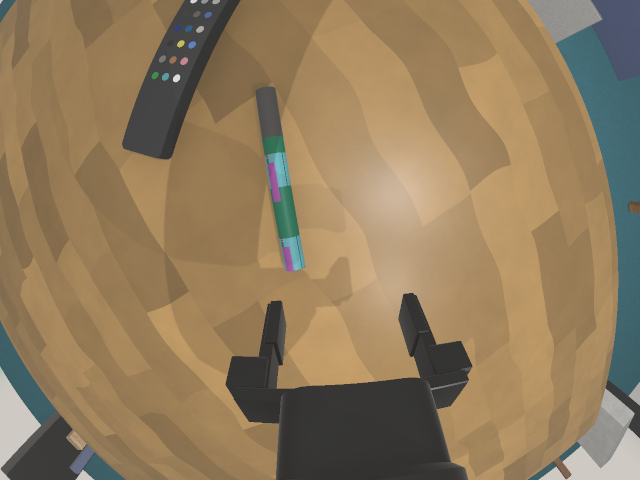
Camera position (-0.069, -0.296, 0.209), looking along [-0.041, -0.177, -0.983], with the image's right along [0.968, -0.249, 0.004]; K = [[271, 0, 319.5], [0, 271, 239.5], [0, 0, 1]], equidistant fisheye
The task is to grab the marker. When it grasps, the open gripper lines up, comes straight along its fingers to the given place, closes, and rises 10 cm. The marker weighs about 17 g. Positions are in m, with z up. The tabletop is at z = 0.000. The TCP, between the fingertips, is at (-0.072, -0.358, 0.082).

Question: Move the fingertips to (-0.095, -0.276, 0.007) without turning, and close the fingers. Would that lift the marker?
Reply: Yes
